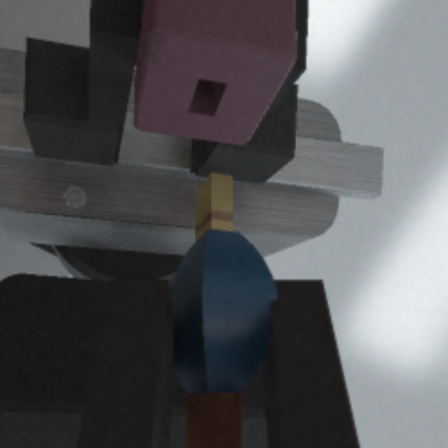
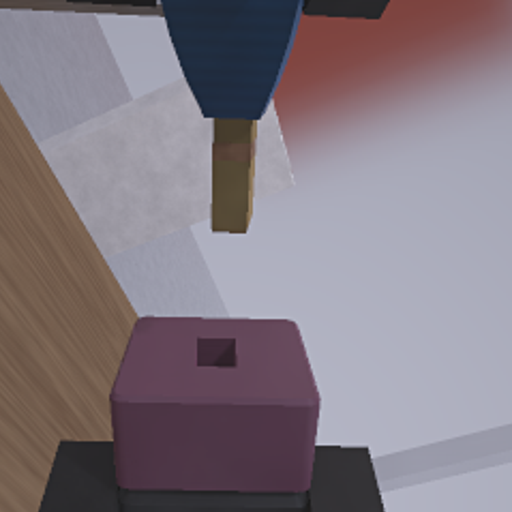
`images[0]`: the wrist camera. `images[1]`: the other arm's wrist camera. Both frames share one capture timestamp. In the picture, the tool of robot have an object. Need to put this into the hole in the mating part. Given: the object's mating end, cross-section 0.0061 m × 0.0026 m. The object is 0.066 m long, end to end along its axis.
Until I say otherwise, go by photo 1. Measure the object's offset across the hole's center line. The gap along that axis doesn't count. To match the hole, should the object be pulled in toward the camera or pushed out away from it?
Pulled in

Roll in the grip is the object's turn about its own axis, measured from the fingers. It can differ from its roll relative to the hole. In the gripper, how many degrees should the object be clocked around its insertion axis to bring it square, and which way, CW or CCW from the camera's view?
20° CCW

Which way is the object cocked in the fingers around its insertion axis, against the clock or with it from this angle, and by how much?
With the clock, 20°

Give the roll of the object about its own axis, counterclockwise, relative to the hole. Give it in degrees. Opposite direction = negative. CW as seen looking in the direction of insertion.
-6

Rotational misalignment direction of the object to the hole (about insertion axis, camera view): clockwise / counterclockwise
clockwise

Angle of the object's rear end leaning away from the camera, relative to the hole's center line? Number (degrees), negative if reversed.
+1

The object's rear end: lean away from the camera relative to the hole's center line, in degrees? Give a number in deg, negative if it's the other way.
+1
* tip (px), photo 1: [213, 183]
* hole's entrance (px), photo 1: [206, 98]
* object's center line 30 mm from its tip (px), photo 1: [213, 431]
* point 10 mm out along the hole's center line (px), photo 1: [206, 175]
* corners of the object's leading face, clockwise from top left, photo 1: [211, 171], [232, 175], [215, 195], [195, 192]
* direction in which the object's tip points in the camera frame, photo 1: [0.00, -0.99, 0.12]
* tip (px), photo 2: [232, 225]
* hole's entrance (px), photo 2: [216, 351]
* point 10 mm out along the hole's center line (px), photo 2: [218, 229]
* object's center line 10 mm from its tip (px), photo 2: [238, 66]
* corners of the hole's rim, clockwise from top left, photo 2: [197, 337], [235, 338], [236, 367], [194, 366]
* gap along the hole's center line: 10 mm
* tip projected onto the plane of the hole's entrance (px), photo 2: [228, 355]
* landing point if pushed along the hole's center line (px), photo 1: [213, 104]
